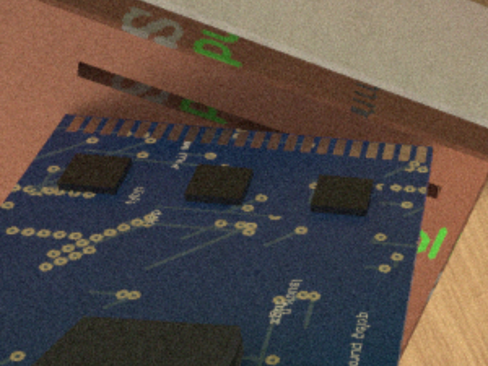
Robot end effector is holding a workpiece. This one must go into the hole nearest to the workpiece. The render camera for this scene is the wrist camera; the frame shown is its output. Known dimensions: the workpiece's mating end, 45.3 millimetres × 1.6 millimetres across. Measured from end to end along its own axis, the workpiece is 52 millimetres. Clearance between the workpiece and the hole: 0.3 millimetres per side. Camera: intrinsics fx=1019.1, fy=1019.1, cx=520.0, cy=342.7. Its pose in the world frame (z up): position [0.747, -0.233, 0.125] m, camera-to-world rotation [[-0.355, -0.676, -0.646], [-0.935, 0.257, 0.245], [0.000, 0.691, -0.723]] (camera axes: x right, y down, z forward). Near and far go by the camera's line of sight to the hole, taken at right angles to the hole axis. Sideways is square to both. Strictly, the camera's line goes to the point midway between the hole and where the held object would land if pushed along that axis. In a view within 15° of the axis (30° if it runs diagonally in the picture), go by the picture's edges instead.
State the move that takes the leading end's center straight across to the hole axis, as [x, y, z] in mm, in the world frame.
[-0.9, -1.6, 0.0]

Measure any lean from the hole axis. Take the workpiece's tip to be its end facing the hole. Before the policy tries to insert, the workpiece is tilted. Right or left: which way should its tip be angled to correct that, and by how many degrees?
Left, 2 degrees

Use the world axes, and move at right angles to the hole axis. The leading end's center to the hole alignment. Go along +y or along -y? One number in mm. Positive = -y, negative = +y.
1.6

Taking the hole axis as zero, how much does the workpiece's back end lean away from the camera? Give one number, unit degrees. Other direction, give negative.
-1

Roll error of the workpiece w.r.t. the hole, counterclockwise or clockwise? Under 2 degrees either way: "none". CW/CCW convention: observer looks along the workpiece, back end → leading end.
Counterclockwise

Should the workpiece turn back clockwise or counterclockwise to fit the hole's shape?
clockwise

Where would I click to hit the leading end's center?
(251, 135)

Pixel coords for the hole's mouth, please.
(267, 133)

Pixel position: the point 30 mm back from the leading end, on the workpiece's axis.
(187, 286)

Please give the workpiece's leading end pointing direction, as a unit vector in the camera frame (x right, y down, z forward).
[0.02, -0.67, 0.74]

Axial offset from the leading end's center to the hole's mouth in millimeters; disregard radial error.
0.7 mm

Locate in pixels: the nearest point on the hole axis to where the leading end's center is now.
(266, 137)

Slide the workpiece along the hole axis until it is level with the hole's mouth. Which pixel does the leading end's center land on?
(252, 132)
